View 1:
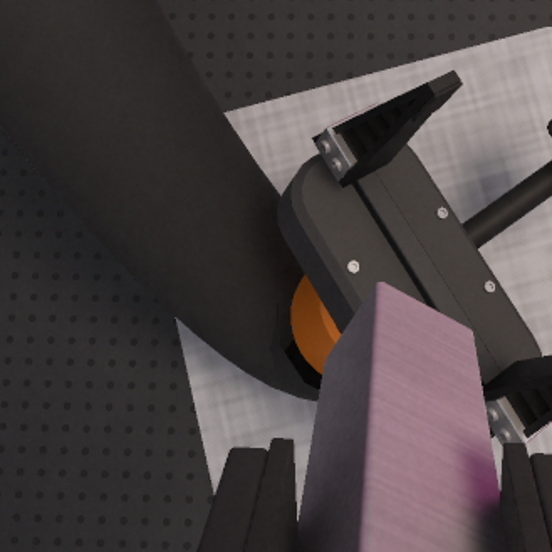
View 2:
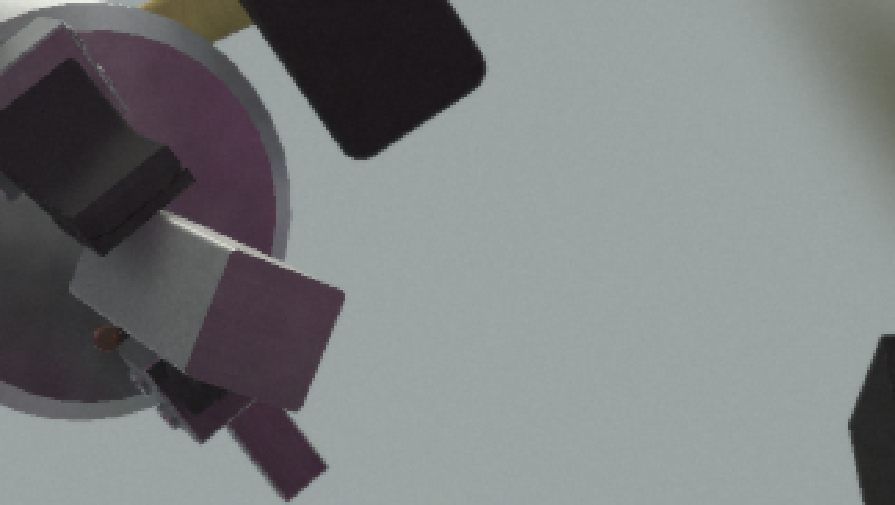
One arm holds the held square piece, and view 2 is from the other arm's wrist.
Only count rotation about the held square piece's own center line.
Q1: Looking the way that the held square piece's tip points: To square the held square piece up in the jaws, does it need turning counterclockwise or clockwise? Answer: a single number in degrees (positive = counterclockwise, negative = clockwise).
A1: 31
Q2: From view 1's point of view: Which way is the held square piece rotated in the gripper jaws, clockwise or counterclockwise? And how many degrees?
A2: clockwise, 31°
